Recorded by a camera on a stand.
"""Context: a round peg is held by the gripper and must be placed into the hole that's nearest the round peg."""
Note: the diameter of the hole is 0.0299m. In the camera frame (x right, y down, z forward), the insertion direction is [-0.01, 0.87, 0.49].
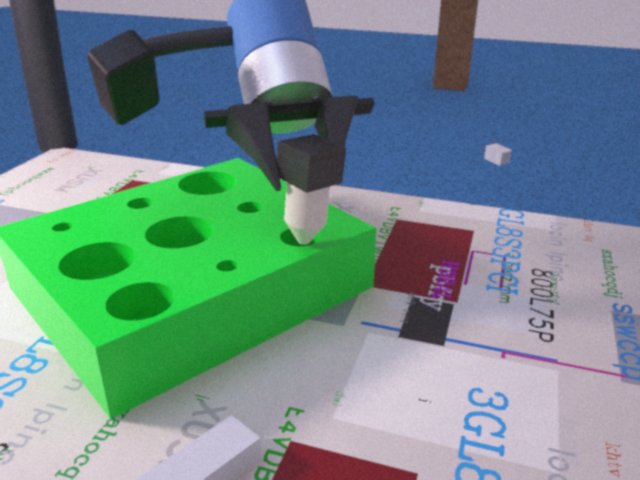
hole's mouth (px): [299, 236]
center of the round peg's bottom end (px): [303, 242]
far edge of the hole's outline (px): [299, 227]
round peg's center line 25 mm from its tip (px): [306, 210]
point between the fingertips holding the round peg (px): [308, 185]
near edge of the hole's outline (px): [300, 246]
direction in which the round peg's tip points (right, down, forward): [-0.09, 0.88, 0.46]
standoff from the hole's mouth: 3 mm
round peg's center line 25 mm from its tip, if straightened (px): [303, 211]
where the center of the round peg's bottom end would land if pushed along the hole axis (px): [303, 245]
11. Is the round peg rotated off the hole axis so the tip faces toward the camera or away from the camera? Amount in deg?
toward, 1 degree
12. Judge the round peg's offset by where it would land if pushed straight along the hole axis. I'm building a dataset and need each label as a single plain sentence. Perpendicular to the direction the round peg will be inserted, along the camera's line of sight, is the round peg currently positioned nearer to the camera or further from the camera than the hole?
It is positioned nearer to the camera.
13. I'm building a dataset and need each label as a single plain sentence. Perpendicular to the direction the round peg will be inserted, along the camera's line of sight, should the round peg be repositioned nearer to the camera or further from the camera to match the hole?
It should be repositioned further from the camera.
